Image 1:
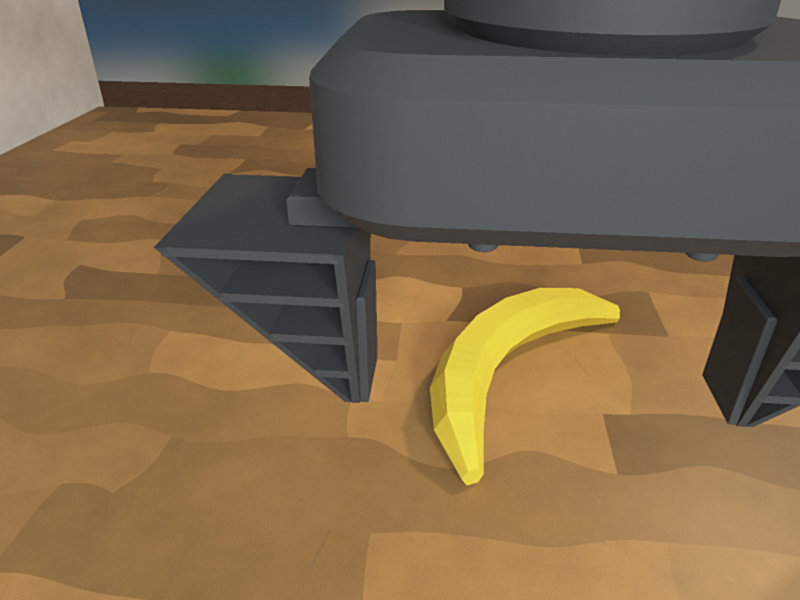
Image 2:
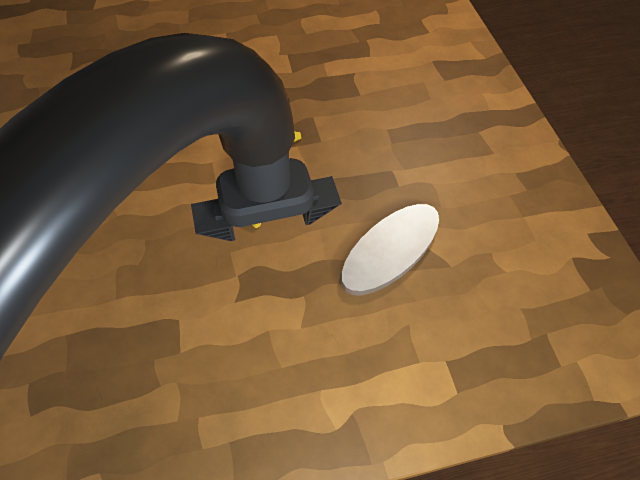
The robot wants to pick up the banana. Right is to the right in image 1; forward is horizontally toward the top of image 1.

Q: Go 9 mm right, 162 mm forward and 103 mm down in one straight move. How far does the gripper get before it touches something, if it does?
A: All the way
